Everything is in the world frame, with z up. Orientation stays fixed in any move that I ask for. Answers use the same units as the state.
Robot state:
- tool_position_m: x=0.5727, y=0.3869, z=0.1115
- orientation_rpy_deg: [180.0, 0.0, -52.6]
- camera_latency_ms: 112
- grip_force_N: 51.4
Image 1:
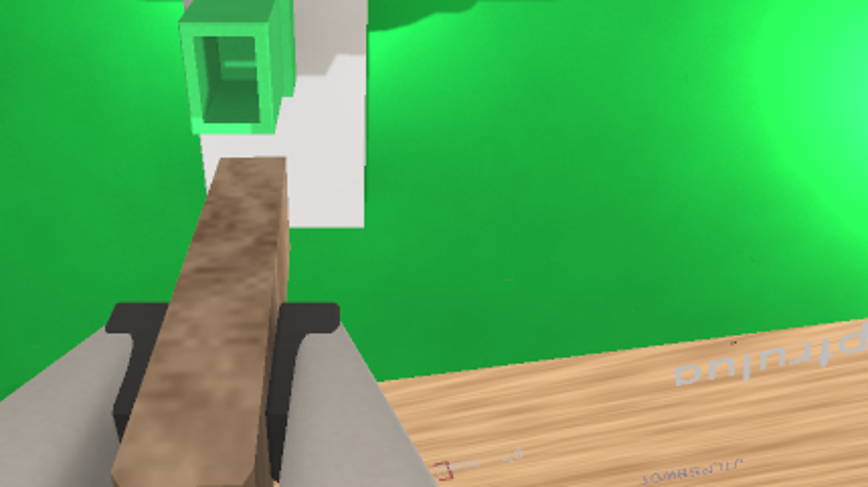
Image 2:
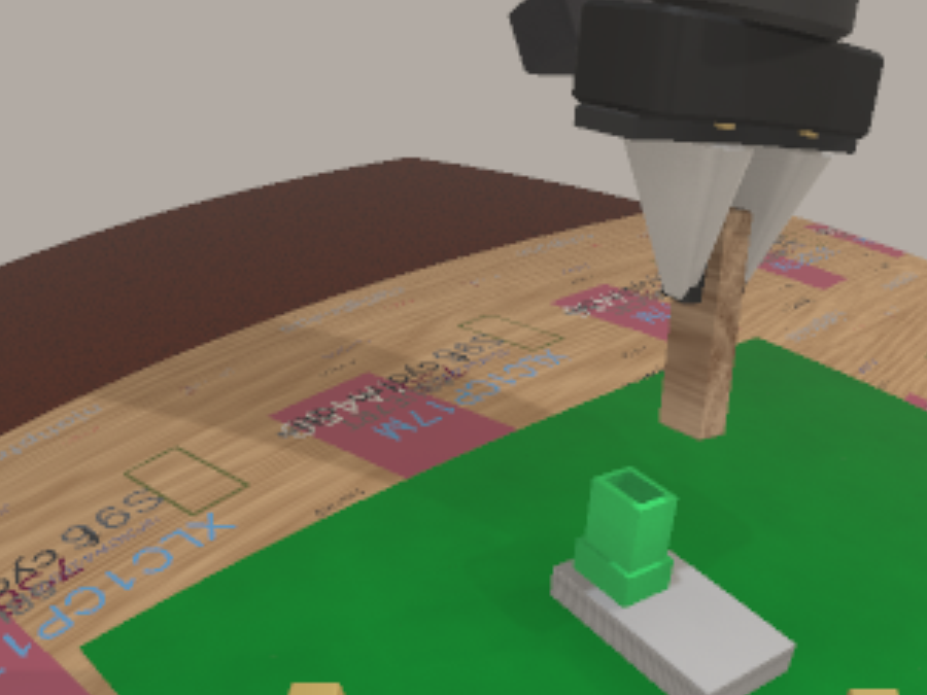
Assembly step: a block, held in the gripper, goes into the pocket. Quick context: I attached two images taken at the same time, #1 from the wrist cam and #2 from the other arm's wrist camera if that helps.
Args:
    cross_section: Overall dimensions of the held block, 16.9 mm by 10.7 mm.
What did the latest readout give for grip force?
51.4 N
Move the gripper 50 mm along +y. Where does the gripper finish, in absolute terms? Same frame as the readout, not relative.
x=0.5727, y=0.4369, z=0.1115
